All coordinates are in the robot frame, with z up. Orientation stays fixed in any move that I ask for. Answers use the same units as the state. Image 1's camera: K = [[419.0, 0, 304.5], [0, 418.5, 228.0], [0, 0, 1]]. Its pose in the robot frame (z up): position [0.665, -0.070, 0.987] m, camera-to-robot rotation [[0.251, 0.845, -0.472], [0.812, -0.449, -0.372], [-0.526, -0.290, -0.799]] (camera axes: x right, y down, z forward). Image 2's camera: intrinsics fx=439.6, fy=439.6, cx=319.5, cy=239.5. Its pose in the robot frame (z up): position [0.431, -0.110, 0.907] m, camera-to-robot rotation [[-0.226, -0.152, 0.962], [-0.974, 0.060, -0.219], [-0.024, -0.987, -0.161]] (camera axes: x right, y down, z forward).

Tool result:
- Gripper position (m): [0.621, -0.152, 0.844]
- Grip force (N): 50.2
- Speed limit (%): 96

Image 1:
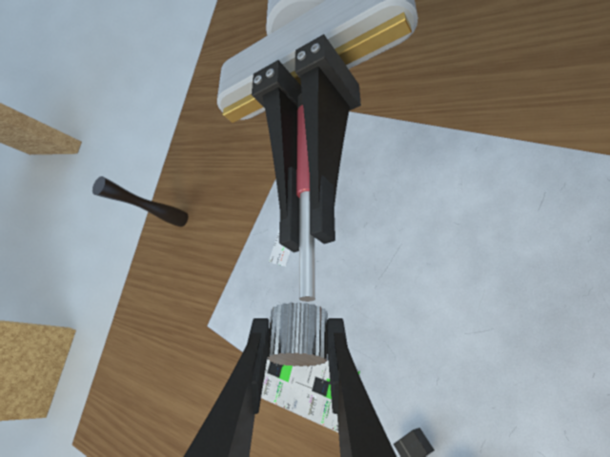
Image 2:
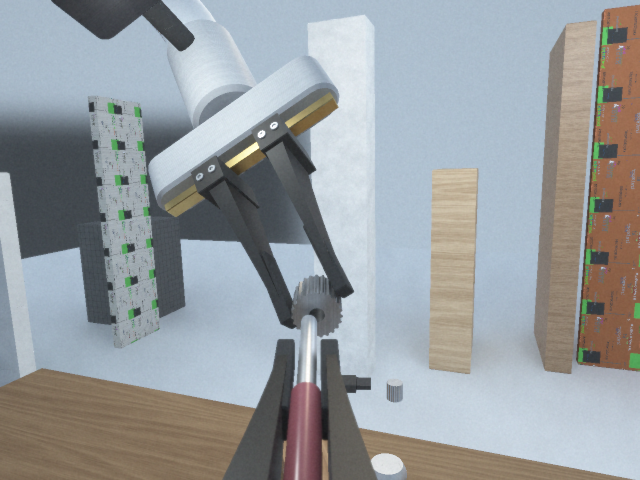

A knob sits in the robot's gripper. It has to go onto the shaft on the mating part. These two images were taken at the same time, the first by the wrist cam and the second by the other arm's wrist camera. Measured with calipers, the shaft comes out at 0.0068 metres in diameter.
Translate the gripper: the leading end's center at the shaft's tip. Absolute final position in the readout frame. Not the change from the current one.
[0.617, -0.148, 0.843]

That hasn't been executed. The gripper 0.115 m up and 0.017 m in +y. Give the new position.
[0.621, -0.135, 0.959]
